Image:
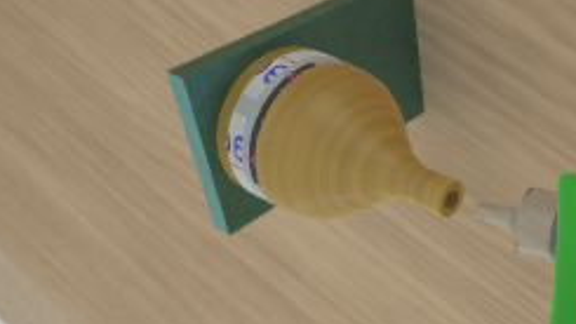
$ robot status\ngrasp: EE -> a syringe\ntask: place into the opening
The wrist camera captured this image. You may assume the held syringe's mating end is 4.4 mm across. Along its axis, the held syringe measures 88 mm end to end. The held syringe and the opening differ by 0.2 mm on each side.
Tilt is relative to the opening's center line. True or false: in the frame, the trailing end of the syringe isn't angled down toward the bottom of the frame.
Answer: True

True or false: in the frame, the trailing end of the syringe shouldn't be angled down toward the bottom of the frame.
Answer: False

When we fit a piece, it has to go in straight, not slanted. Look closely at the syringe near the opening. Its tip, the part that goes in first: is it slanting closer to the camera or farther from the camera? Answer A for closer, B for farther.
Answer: A

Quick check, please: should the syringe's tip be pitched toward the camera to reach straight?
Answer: No

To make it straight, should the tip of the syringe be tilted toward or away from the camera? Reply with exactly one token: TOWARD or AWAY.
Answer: AWAY

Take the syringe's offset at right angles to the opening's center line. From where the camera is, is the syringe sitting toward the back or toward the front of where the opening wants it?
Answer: front

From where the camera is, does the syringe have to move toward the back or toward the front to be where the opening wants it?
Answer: back

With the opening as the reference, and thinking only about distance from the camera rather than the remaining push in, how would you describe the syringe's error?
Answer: Closer to the camera than the target
